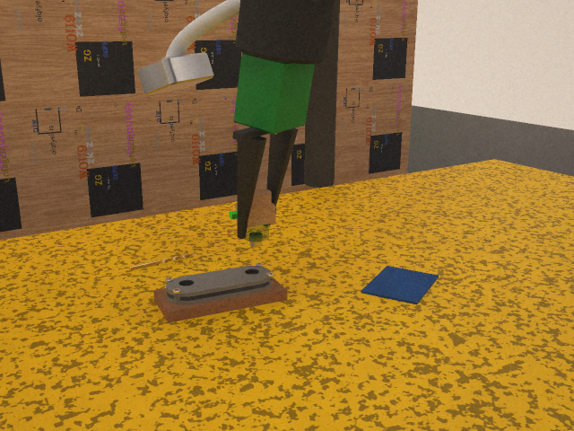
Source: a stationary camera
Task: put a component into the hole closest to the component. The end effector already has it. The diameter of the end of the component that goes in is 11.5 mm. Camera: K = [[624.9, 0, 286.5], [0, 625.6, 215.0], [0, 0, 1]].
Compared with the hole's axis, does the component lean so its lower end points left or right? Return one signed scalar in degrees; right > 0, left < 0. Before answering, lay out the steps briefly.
Lower end at x=255, y=245
30 mm back along its center line: x=255, y=212
If it were straight, that would be at x=255, y=212
The difference has a component of 0.0 px right
At about 1.15 px/mm, that's 0.0 / 1.15 = 0.0 mm
Its upper end leans asin(0.0 / 30) = 0° that way
=> 0
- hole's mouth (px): x=252, y=271
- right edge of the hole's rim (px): x=258, y=271
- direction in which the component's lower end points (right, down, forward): [0.00, 0.96, 0.29]
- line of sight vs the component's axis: 70°
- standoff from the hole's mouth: 26.2 mm
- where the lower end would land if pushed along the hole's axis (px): x=256, y=272
